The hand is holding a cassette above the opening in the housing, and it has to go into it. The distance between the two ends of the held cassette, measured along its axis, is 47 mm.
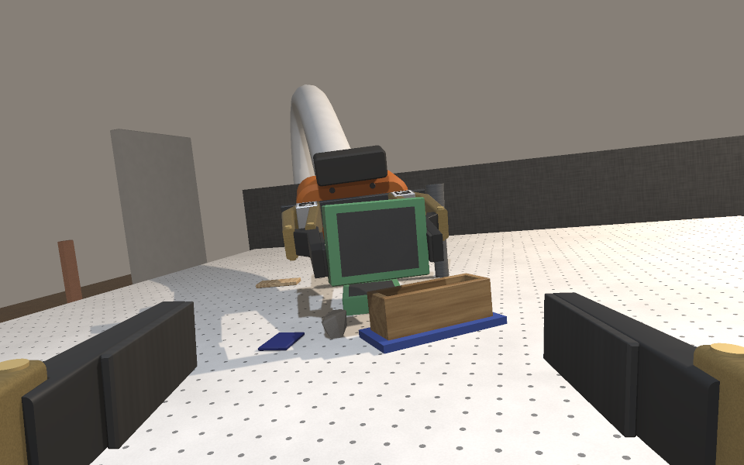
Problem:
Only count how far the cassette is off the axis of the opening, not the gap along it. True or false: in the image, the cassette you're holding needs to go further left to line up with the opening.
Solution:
False
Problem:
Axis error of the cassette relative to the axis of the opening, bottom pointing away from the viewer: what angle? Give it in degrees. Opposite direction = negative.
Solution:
0
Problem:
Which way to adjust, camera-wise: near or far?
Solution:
Far.
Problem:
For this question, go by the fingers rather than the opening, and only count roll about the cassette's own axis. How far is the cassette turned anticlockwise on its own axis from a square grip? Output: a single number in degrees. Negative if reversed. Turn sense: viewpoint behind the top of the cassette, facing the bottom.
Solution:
6
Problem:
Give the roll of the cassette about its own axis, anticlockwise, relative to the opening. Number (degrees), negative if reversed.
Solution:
-10
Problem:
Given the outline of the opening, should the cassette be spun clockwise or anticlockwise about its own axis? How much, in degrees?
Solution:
10° anticlockwise
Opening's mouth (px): (428,284)
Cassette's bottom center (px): (379,279)
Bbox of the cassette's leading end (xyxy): [329, 272, 428, 286]
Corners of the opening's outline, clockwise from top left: (375,291), (464,274), (480,278), (387,296)
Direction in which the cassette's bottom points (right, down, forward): [0.08, 0.99, 0.09]
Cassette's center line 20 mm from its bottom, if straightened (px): (375,246)
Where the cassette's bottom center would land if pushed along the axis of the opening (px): (380,292)
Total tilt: 1°
